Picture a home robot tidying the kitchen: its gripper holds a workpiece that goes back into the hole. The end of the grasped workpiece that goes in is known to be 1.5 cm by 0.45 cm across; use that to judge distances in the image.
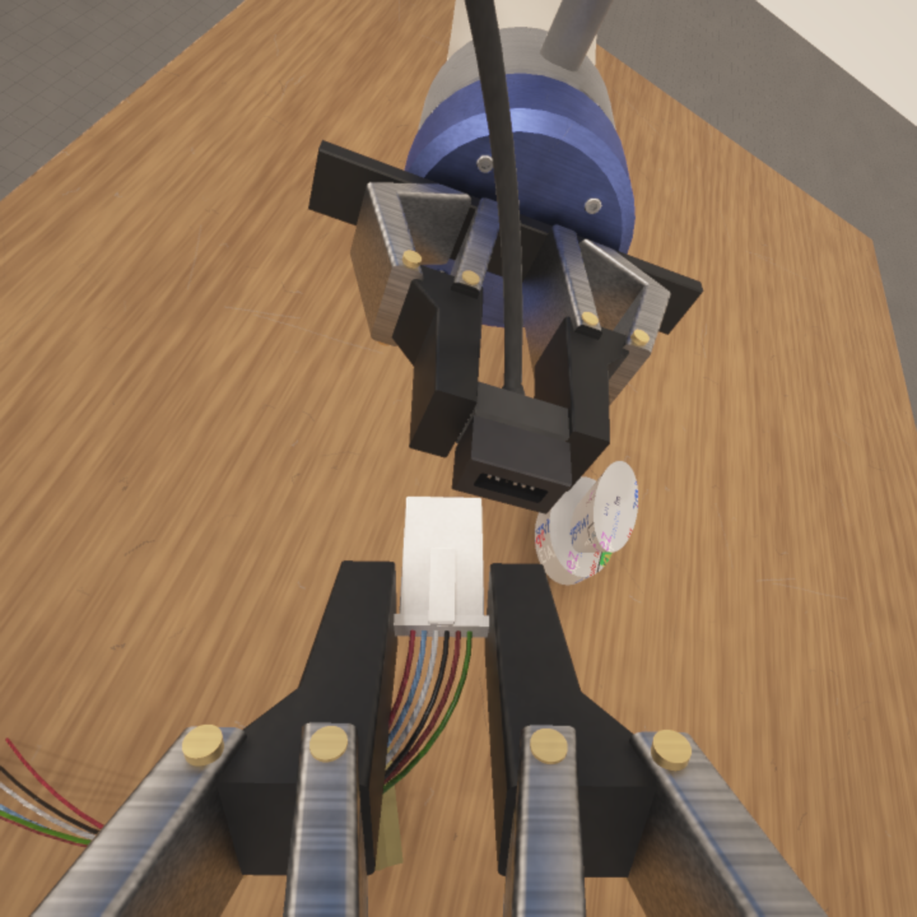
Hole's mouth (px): (510, 488)
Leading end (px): (444, 502)
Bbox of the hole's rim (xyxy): [472, 472, 549, 503]
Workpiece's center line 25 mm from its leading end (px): (441, 619)
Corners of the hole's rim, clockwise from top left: (481, 472), (549, 491), (539, 503), (472, 485)
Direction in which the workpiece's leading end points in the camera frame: [0.00, -0.79, 0.61]
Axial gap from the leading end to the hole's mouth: 7.1 mm
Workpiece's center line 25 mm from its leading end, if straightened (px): (432, 618)
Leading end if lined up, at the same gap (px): (510, 516)
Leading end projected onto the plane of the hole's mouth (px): (446, 474)
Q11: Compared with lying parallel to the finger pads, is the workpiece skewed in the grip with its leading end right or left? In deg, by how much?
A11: 0 degrees
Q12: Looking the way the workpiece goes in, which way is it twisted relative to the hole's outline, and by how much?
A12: Counterclockwise, 18°
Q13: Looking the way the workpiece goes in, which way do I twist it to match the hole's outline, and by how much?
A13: Clockwise, 18°
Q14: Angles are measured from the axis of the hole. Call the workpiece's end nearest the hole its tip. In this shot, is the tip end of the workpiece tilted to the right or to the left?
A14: It's tilted to the left.
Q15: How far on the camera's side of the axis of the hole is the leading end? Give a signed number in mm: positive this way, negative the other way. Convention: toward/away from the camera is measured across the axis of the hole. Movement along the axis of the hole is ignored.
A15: 3.4
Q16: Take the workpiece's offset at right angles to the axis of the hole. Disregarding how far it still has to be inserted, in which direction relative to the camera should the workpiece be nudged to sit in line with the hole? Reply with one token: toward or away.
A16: away
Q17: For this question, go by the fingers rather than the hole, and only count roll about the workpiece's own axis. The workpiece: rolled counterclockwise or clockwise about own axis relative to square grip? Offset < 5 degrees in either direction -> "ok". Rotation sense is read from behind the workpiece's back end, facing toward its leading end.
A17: ok
